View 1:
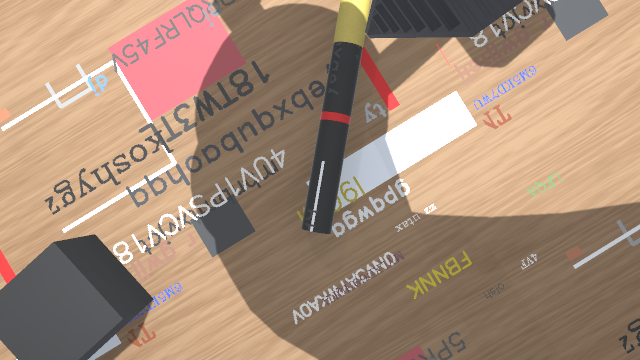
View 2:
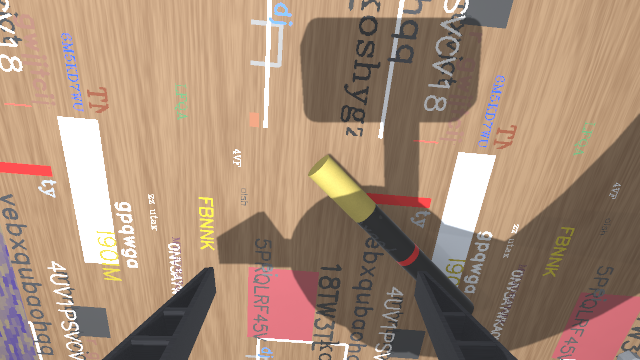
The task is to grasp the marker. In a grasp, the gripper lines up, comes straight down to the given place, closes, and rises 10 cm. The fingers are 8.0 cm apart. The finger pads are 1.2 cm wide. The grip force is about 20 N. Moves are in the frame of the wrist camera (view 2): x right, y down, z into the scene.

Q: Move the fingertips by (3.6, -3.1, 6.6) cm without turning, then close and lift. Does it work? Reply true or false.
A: true
